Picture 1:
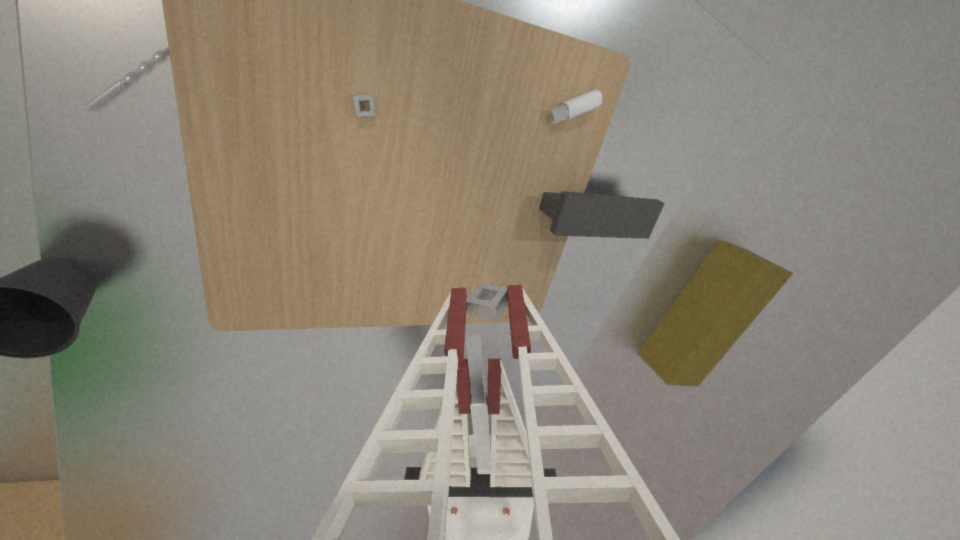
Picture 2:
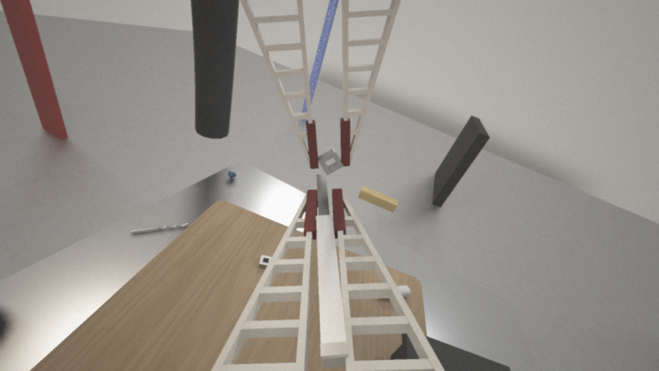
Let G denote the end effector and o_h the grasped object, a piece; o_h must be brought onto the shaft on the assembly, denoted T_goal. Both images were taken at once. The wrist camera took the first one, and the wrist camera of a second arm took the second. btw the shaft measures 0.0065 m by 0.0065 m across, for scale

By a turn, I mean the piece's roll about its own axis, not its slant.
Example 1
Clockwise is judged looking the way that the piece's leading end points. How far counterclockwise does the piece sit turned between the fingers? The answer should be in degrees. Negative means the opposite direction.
-25
